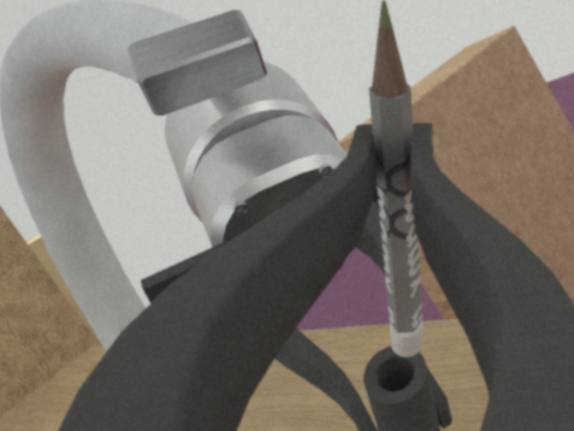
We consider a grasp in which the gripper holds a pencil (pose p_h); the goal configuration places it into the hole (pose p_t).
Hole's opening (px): (395, 373)
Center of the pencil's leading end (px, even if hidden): (407, 345)
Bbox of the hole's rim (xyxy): [376, 356, 413, 390]
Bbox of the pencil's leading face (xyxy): [395, 334, 419, 355]
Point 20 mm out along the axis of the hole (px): (383, 326)
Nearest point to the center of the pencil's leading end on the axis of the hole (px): (388, 347)
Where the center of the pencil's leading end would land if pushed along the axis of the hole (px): (413, 371)
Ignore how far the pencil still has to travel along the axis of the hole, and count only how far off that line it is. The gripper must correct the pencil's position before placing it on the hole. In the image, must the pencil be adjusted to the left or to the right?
To the left
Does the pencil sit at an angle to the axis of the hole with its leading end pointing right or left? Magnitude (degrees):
5° left
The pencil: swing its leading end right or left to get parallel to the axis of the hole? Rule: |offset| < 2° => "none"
Right
